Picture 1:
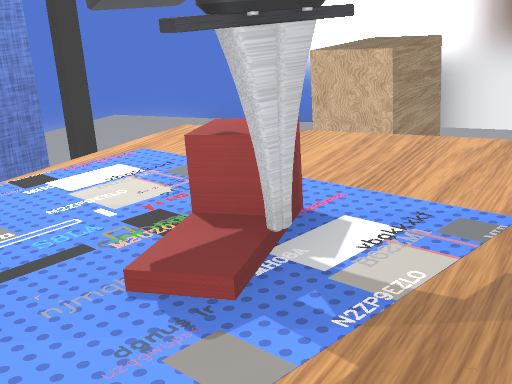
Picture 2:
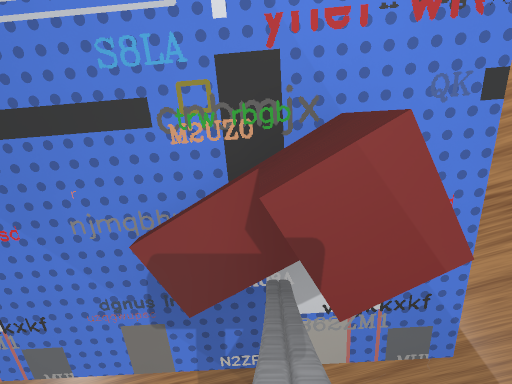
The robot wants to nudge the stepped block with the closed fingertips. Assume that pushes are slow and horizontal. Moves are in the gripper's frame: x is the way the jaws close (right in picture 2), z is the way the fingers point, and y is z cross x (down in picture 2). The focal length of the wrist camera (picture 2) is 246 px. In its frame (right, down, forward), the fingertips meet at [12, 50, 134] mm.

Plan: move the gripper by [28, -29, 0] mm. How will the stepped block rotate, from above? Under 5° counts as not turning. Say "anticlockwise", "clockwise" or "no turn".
anticlockwise
